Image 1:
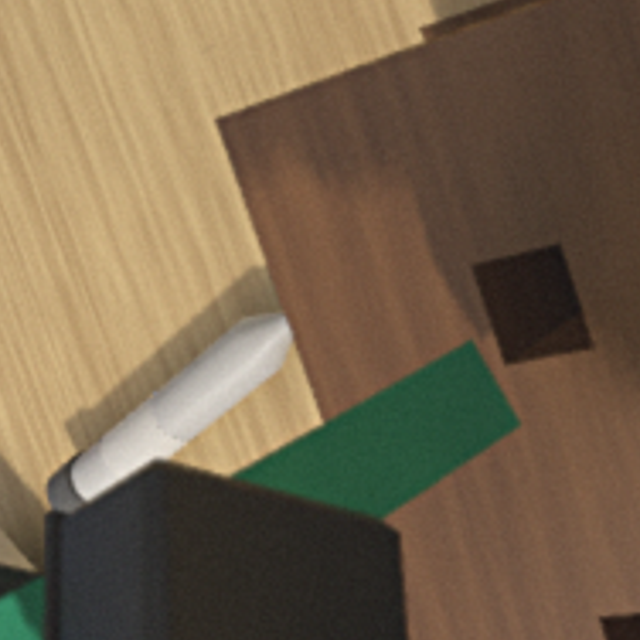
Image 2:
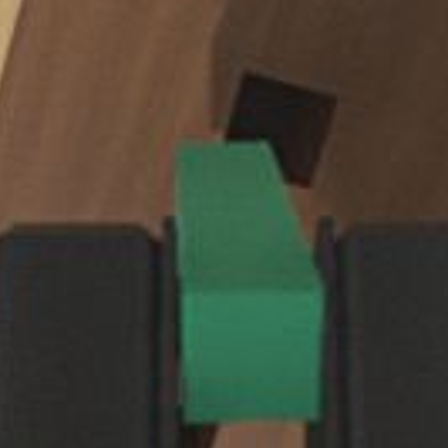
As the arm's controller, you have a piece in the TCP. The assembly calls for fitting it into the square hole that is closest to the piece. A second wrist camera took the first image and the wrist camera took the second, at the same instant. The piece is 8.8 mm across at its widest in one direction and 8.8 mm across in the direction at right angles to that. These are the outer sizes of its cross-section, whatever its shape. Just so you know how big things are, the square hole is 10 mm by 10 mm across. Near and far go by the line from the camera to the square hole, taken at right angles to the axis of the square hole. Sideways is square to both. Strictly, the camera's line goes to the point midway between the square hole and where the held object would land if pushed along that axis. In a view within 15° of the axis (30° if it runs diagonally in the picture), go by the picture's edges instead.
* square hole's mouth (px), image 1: (532, 306)
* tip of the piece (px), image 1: (463, 401)
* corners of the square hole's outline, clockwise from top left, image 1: (470, 264), (560, 242), (595, 348), (504, 366)
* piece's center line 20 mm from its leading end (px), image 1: (336, 479)
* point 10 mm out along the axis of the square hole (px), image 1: (478, 342)
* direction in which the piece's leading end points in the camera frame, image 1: [0.67, -0.25, 0.70]
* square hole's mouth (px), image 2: (277, 130)
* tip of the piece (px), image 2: (221, 187)
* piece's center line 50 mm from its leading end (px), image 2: (247, 327)
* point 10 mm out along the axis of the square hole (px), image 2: (282, 150)
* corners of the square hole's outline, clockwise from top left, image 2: (243, 70), (338, 97), (310, 190), (215, 163)
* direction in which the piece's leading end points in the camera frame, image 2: [-0.02, -0.06, 1.00]
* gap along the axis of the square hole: 8.6 mm
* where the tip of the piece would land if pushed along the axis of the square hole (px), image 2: (220, 167)
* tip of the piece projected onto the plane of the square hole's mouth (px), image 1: (510, 368)

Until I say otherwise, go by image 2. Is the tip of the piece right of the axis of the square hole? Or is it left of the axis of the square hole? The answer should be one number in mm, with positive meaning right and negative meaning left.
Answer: -5.7

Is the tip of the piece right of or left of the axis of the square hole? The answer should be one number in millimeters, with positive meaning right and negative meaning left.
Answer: -5.7

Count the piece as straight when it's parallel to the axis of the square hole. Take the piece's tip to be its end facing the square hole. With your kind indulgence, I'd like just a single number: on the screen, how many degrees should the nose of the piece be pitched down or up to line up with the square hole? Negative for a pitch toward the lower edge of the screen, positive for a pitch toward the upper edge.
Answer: +2°

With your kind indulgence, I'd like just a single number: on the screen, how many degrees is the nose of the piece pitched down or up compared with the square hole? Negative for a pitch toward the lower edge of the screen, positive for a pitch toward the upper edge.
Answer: -2°

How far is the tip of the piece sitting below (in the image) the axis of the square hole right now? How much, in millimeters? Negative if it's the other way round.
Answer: 3.8

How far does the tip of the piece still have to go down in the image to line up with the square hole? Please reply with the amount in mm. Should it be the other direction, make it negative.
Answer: -3.8

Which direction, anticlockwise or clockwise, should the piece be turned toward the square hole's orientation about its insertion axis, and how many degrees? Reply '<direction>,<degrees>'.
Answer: clockwise,16

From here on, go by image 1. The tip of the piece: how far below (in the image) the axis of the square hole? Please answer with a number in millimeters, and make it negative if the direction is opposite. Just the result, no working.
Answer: 3.5

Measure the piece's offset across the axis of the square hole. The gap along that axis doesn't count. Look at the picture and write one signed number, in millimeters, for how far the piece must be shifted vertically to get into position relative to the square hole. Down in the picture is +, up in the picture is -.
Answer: -3.5 mm
